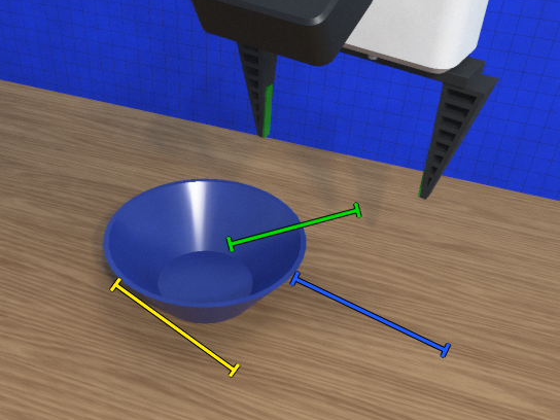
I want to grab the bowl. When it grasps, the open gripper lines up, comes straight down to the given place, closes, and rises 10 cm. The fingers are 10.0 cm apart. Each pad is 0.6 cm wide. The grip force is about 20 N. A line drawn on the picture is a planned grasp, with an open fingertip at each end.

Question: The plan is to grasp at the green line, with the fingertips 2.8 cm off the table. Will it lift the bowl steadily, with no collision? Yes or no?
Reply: No
